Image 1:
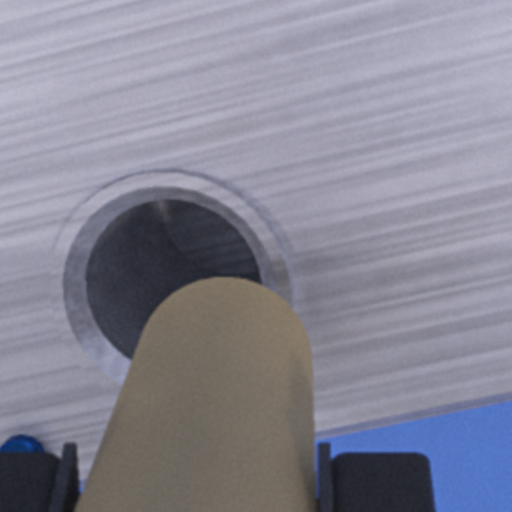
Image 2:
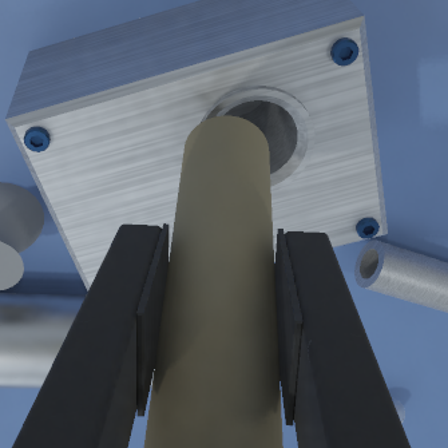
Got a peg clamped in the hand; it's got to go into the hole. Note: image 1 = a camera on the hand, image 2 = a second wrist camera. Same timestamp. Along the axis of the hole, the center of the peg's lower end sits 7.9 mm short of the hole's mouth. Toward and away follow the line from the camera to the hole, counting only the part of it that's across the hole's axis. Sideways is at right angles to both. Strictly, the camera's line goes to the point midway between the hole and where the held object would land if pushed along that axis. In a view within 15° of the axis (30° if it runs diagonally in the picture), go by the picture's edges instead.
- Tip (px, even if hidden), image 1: (225, 358)
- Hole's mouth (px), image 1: (169, 293)
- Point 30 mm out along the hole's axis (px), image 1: (90, 409)
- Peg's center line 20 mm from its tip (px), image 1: (214, 428)
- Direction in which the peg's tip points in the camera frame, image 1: [0.00, -0.05, 1.00]
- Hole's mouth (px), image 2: (255, 145)
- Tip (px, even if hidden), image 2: (226, 148)
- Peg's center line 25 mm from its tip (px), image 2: (223, 221)
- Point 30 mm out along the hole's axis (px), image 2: (280, 219)
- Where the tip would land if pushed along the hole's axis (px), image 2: (222, 131)
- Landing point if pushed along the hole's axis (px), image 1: (239, 330)
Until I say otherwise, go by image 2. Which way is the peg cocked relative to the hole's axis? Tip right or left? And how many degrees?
9 degrees right
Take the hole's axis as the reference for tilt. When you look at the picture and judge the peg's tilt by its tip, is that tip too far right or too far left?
The tip is too far right.
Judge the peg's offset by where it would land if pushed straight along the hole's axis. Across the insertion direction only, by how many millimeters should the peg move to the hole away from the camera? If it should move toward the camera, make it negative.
+5.9 mm
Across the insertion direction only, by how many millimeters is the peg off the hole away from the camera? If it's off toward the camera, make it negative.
-5.9 mm
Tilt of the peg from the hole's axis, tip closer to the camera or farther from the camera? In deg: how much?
2 degrees closer
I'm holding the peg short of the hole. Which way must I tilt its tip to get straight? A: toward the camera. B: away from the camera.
B
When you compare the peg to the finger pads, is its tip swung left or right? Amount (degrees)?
0 degrees
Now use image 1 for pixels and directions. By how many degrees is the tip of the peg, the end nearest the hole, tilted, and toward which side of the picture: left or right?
5° to the left
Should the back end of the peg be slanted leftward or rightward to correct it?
It should be slanted leftward.
